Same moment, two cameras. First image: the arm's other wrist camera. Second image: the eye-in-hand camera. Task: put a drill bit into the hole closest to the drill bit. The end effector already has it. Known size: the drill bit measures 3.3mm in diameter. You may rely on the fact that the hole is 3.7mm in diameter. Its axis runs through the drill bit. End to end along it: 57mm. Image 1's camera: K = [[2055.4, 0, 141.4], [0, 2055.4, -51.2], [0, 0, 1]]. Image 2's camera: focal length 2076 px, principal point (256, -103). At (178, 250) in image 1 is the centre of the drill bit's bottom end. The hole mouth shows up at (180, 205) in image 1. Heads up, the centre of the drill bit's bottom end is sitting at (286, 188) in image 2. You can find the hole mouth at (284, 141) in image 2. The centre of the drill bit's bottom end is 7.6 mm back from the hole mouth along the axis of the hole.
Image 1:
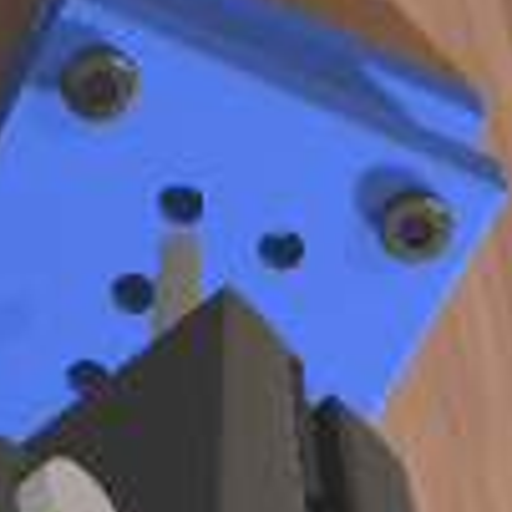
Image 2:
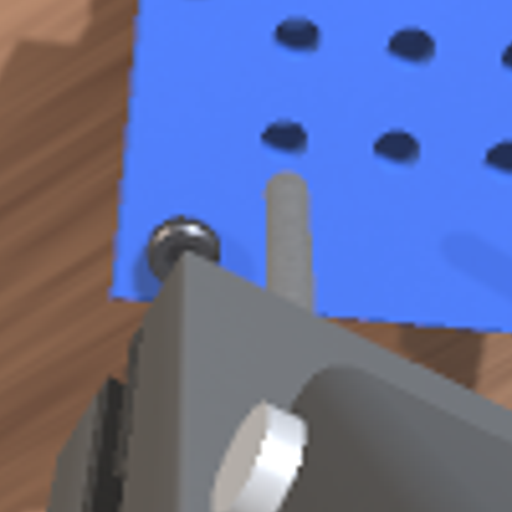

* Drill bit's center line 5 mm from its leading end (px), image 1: (177, 282)
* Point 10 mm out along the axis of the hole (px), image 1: (177, 265)
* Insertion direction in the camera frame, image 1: [0.04, -0.33, 0.94]
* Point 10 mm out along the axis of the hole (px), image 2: (287, 203)
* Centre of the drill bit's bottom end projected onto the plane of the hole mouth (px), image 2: (284, 141)
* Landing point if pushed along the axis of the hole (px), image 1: (180, 205)

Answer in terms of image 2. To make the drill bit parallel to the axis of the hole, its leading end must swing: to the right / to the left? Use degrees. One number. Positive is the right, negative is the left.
0.0

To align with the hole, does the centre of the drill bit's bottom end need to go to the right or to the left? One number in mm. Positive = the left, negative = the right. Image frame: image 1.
0
